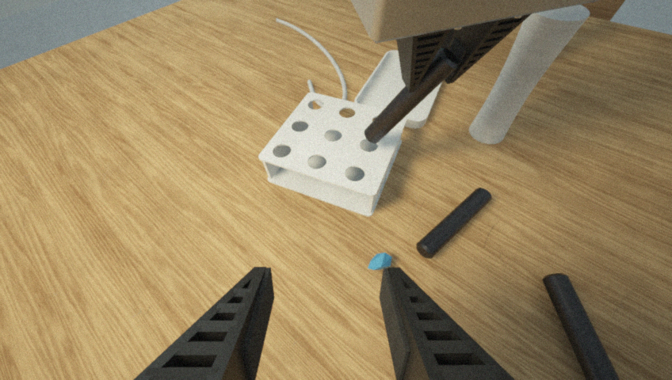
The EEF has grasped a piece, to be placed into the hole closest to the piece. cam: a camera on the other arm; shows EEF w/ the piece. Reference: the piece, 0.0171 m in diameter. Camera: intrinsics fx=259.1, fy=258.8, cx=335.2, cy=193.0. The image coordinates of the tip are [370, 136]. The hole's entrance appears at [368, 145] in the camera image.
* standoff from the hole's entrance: 14.4 mm

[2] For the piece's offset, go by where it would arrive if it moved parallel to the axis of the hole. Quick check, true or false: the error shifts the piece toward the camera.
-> True

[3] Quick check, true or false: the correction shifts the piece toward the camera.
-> False

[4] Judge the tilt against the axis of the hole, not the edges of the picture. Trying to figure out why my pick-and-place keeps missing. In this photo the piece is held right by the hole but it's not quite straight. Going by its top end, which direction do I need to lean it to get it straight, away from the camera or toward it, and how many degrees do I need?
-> Away from the camera, 2°
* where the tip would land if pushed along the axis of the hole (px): [369, 147]
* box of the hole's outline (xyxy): [359, 138, 378, 151]
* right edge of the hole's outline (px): [378, 145]
